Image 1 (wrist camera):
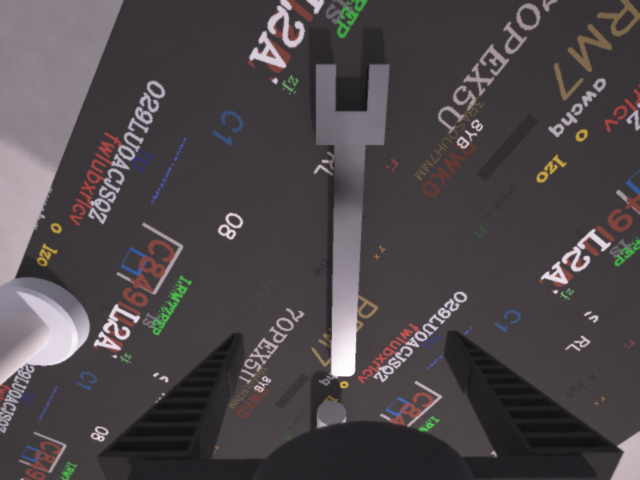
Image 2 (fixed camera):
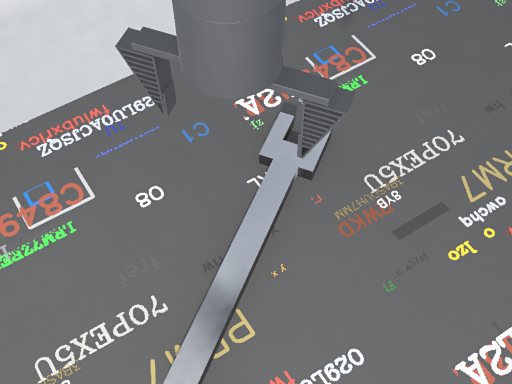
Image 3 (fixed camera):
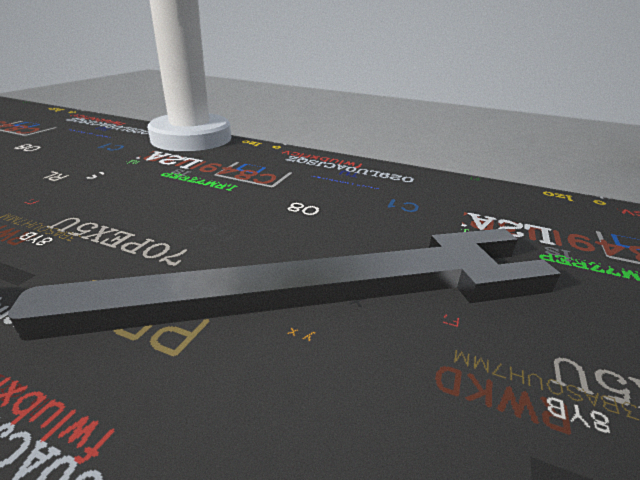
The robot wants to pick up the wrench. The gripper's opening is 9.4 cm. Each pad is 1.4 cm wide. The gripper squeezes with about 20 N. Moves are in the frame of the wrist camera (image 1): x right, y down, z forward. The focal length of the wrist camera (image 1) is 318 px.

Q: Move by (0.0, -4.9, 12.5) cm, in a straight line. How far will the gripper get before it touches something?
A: All the way

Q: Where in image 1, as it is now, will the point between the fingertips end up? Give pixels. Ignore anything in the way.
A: (333, 239)

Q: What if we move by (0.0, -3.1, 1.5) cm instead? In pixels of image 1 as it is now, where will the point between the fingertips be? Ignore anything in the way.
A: (342, 274)

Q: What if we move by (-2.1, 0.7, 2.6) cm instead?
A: (302, 341)

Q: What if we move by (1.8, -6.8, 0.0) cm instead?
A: (382, 198)

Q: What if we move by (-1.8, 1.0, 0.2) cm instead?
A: (306, 363)

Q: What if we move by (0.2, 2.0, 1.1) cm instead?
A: (345, 376)

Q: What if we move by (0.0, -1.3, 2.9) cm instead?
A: (340, 302)

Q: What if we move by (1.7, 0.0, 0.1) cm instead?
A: (380, 343)

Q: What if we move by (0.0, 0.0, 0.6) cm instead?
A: (343, 340)
